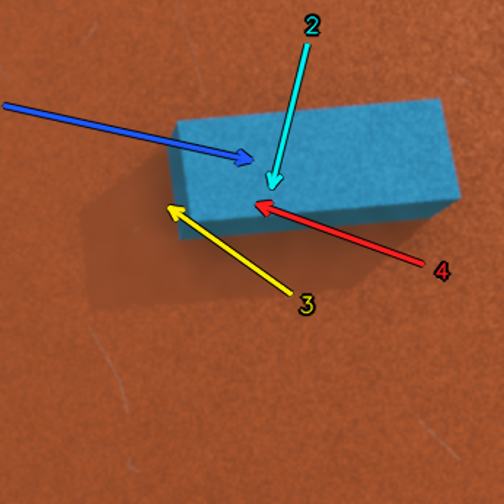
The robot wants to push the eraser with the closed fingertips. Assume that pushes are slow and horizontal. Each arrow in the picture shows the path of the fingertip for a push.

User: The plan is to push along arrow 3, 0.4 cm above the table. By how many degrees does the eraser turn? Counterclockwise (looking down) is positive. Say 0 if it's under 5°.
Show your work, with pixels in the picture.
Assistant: The push goes from (290, 293) to (170, 207).
In the picture, it goes mostly left.
The center of mass is at (307, 170). Projected to the push's height, it's at (304, 173).
The push's line passes below the center of mass.
Pushing left, below the center of mass, turns it clockwise.
Answer: -13
